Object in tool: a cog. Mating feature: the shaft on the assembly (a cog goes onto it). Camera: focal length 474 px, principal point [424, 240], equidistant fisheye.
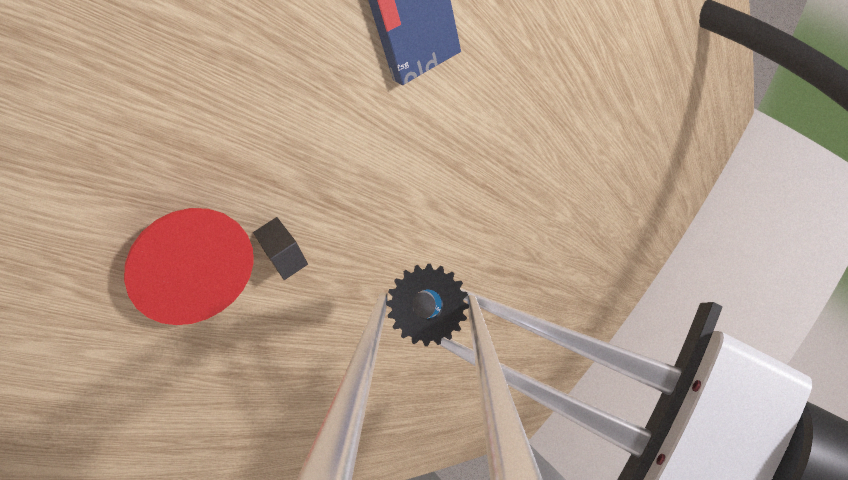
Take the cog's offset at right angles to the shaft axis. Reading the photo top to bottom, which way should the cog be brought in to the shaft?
Toward the bottom
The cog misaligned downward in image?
No
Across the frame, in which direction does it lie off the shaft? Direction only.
right
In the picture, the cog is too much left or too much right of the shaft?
Too much right
